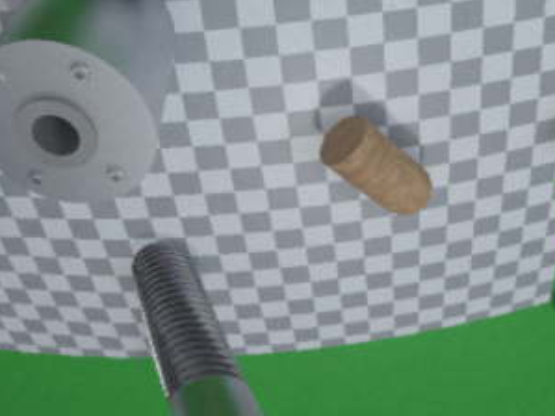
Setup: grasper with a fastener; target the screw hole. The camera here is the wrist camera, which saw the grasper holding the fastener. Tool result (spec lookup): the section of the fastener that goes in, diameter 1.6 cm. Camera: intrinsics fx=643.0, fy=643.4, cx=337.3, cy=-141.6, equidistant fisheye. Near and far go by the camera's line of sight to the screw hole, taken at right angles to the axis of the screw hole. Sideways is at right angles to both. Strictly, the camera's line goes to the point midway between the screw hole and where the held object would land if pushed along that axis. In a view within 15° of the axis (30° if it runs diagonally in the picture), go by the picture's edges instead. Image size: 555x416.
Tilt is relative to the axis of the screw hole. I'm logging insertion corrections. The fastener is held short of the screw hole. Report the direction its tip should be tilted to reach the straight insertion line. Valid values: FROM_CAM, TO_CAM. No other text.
TO_CAM
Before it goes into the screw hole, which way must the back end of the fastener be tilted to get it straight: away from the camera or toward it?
The back end must be tilted 18° away from the camera.
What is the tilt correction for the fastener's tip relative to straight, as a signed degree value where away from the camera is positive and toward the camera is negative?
-18°
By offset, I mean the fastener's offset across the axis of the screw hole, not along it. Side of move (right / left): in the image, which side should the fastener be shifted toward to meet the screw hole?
Left
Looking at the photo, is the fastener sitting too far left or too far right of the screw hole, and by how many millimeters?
Too far right, 38 mm
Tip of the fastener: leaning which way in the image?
Left
